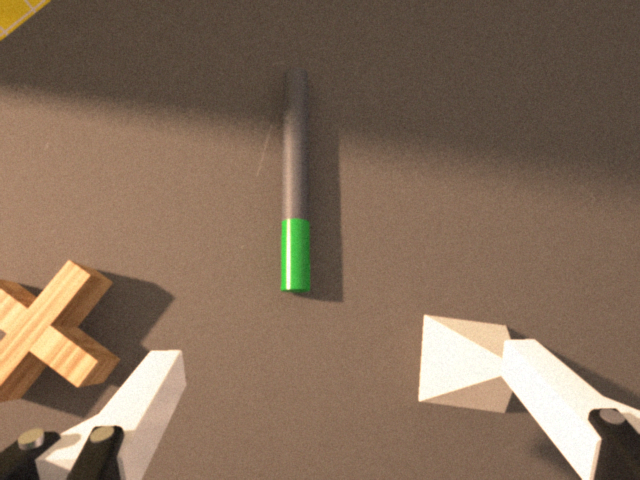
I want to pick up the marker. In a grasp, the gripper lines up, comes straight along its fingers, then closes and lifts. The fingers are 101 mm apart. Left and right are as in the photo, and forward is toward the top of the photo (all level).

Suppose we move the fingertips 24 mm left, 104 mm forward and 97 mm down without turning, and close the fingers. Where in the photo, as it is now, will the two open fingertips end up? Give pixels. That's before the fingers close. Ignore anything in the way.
(208, 179) and (374, 176)

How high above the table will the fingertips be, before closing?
6 mm

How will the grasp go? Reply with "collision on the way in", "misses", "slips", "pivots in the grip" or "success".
success
